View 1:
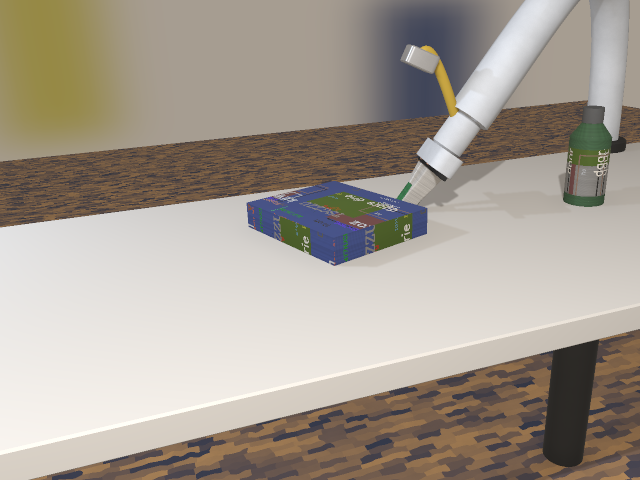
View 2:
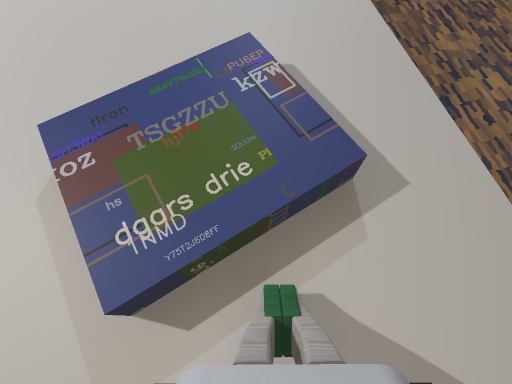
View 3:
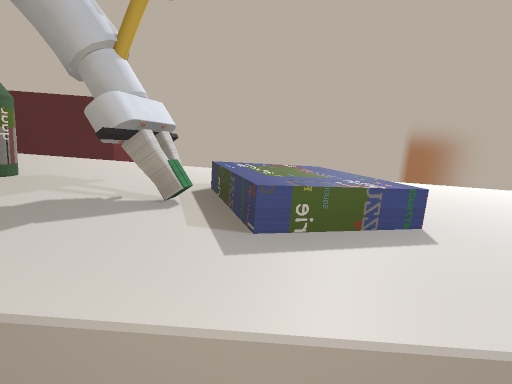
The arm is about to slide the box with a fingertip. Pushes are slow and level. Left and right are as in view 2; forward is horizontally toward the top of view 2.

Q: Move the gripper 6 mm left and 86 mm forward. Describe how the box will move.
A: It slides, and turns counterclockwise by about 15° (seen from above).
